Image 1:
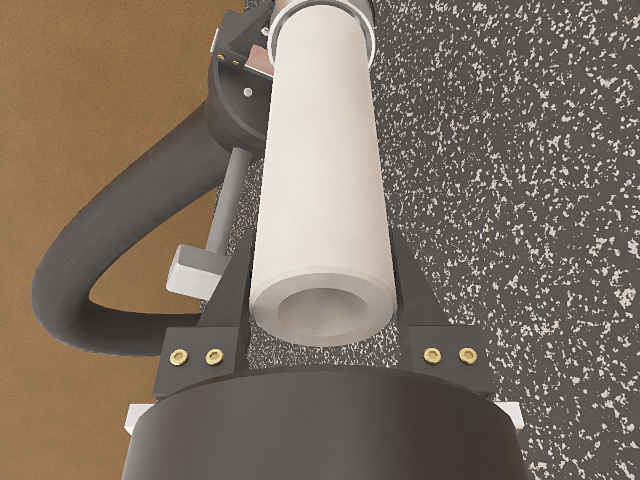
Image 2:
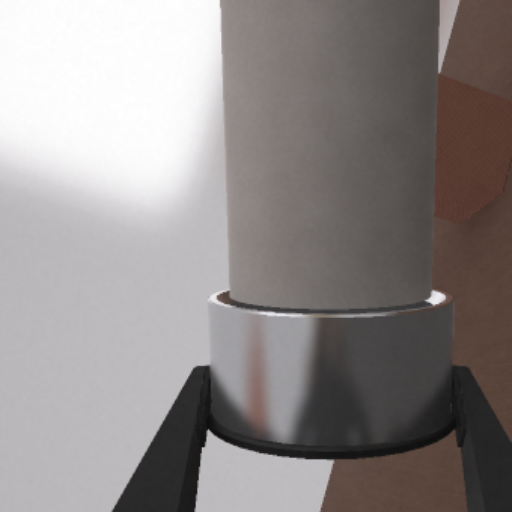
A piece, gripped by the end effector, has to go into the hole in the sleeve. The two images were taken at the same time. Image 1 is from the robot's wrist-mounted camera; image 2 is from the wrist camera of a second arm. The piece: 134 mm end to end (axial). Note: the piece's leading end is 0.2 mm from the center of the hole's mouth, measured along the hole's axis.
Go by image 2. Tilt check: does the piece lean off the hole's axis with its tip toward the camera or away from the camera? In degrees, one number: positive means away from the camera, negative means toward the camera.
0
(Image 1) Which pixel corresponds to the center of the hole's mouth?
(321, 49)
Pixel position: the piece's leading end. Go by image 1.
(321, 49)
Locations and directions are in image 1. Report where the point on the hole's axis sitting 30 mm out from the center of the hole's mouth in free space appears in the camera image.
(321, 88)
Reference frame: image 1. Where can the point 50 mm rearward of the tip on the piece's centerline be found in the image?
(321, 118)
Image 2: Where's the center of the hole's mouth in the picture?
(331, 295)
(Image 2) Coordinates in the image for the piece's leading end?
(330, 294)
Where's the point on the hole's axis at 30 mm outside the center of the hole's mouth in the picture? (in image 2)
(331, 134)
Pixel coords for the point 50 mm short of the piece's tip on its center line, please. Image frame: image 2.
(330, 16)
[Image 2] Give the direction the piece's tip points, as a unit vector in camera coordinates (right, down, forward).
[0.00, 0.98, 0.22]
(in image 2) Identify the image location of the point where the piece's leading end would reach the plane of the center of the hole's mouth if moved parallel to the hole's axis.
(330, 295)
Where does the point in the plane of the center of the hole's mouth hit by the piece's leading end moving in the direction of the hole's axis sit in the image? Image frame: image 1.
(321, 49)
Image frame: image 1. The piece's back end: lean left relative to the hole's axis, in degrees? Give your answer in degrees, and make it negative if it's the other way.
0
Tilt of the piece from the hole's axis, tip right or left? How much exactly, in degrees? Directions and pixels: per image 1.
0 degrees
